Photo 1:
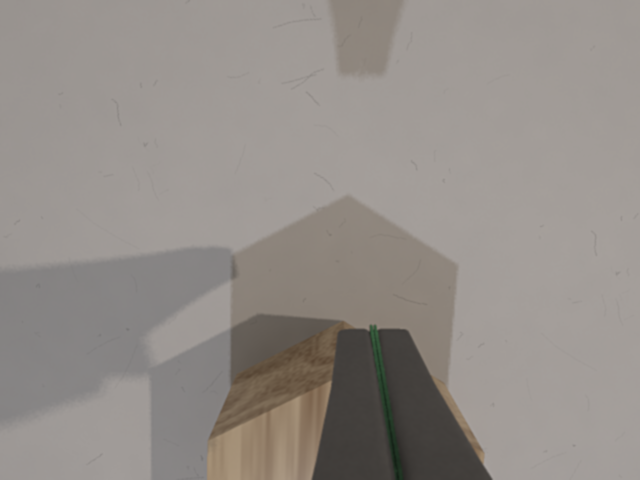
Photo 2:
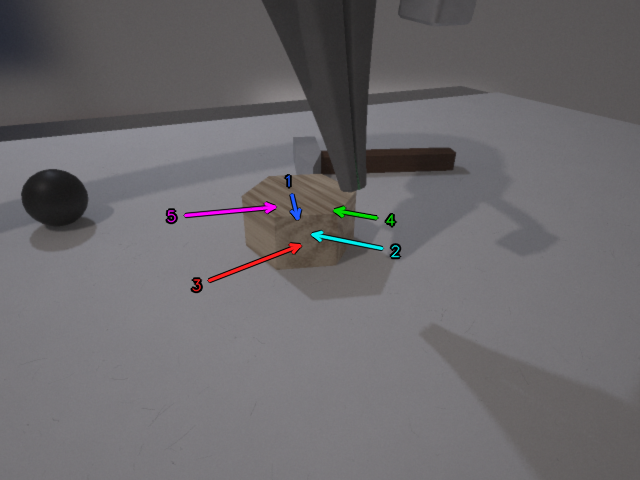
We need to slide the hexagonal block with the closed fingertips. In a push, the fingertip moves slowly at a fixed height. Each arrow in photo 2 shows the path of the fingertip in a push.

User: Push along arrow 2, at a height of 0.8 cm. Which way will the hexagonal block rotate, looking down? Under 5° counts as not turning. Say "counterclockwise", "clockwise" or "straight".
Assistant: straight
